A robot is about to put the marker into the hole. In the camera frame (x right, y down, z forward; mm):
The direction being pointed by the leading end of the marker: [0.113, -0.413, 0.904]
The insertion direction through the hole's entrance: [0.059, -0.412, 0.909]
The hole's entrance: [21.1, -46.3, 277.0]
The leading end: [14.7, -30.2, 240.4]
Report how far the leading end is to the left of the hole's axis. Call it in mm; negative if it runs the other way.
4.0
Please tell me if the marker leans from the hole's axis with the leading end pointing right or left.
right
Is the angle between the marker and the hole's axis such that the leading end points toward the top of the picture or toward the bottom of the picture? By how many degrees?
up, 0.2°
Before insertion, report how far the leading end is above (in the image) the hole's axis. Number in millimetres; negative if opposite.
0.4
